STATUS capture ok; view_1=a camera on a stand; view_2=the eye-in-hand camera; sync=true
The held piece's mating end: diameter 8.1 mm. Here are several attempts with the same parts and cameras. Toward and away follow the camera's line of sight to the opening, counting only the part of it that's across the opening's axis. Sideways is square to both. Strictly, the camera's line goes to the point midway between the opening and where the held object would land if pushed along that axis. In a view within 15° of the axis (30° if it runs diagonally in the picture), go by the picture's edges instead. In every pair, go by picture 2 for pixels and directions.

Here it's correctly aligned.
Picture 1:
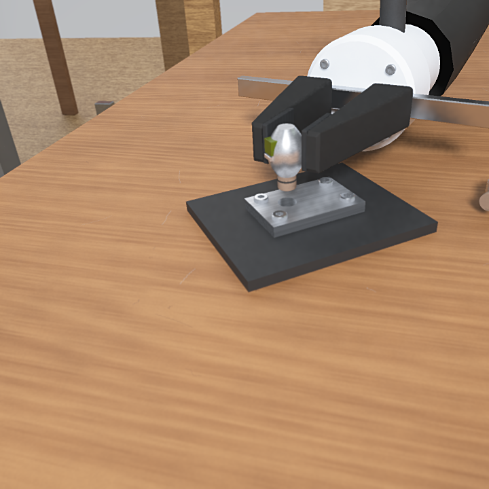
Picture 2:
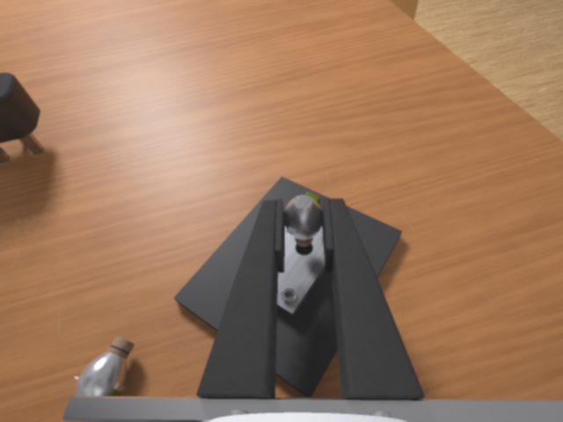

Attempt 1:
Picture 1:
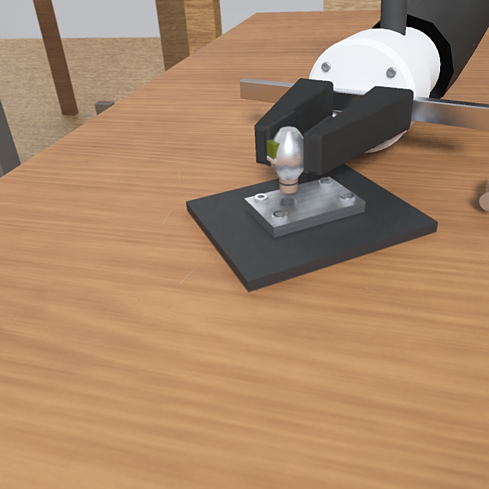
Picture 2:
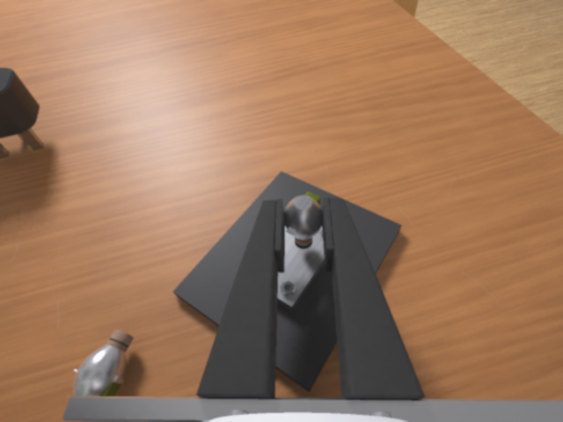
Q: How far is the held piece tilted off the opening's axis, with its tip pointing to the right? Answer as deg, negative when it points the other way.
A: -0.5
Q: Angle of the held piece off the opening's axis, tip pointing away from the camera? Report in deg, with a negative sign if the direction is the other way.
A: 1.7
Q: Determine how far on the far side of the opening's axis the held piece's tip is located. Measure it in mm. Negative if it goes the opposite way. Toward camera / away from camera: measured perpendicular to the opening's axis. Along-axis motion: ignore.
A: -1.6
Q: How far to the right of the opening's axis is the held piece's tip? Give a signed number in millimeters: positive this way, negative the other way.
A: 0.0
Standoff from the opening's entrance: 5.2 mm

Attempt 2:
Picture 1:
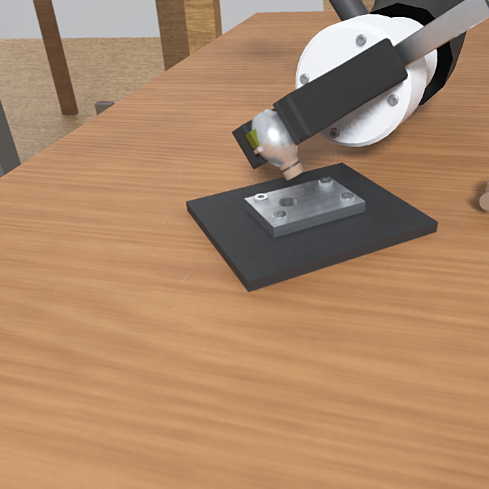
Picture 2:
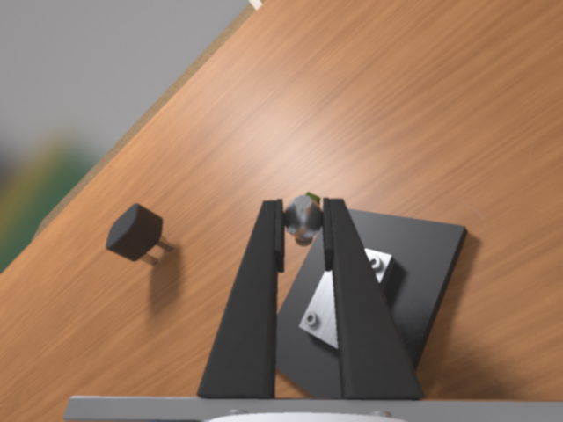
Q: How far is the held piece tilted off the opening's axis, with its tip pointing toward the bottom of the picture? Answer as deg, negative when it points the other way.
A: 24.5
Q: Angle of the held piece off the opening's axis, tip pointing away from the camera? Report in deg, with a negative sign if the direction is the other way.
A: 25.6
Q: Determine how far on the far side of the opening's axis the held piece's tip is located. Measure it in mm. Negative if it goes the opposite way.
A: 18.2
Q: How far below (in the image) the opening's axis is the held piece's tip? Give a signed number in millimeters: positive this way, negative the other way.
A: -0.3
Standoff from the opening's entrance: 20.8 mm

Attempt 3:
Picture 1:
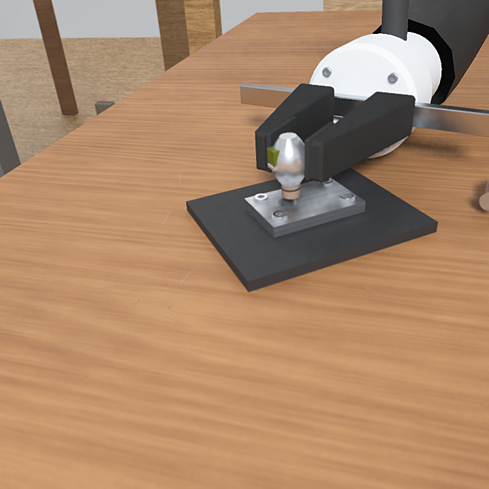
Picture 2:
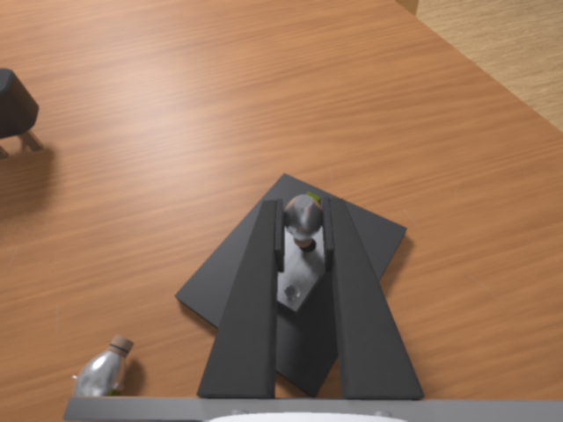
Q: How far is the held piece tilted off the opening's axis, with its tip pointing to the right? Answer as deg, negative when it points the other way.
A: -2.0
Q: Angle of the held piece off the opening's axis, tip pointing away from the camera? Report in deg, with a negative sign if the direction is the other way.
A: -1.3
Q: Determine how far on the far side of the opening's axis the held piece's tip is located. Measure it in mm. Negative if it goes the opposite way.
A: 0.0
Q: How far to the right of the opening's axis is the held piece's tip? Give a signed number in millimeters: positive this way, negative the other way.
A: -2.1
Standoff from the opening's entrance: 3.8 mm

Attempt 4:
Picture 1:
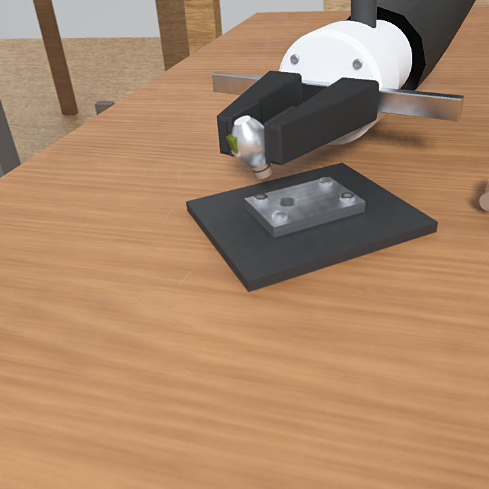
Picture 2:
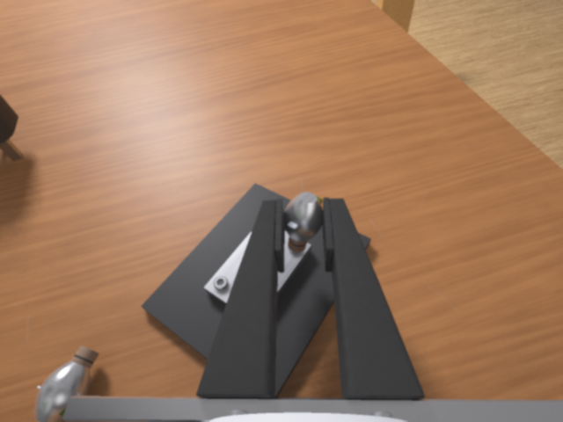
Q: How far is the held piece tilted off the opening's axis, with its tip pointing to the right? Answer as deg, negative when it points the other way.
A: -13.5
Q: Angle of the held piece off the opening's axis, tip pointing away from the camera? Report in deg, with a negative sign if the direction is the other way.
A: -12.4
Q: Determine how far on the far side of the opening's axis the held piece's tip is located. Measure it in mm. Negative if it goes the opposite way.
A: -2.7
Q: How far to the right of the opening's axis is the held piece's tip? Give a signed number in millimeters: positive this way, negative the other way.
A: 11.7
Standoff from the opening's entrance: 10.4 mm
